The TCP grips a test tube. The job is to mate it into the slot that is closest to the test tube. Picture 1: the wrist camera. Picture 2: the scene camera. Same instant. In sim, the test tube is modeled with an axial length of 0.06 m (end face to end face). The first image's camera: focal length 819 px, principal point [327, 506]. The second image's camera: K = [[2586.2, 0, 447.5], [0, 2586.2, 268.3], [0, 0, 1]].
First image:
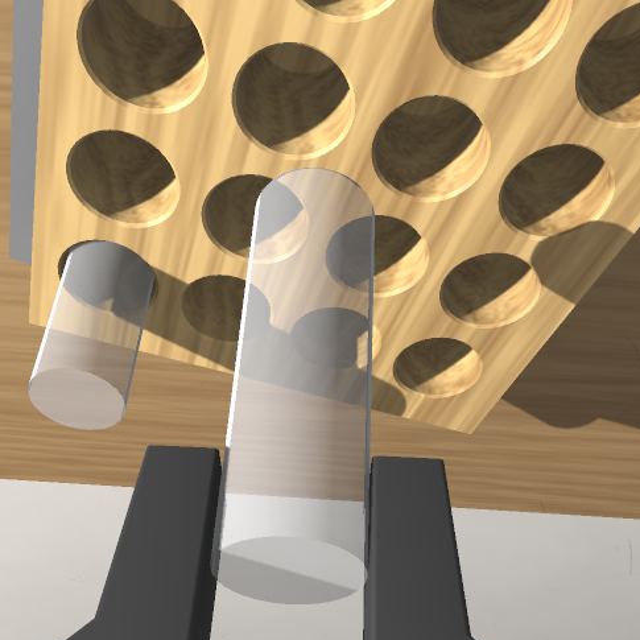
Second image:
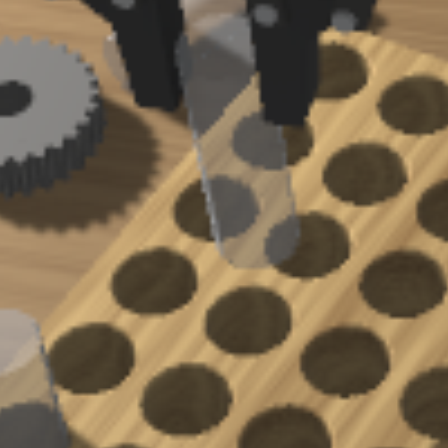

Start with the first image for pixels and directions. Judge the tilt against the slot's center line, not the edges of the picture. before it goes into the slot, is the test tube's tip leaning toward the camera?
yes

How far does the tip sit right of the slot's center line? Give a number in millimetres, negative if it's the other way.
4.9

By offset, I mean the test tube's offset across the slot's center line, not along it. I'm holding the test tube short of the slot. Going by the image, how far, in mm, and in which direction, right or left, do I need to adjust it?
4.9 mm, left

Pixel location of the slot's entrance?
[293, 104]

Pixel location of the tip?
[315, 214]

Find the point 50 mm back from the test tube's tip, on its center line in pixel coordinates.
[294, 500]

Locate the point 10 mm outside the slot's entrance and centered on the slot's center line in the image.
[289, 140]

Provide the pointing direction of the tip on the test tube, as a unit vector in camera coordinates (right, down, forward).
[0.04, -0.87, 0.50]

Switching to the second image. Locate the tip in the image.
[258, 239]

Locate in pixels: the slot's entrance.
[250, 320]

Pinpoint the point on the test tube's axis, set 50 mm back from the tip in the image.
[227, 80]

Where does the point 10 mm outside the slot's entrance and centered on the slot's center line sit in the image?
[245, 291]

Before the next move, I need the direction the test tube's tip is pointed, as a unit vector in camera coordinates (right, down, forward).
[0.06, 0.63, 0.78]

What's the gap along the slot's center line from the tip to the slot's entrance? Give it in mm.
27.9 mm

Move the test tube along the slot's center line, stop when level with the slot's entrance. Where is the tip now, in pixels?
[271, 323]

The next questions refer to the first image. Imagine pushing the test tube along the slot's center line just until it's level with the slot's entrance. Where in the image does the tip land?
[322, 106]

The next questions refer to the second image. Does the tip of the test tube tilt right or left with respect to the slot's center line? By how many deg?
right, 1°
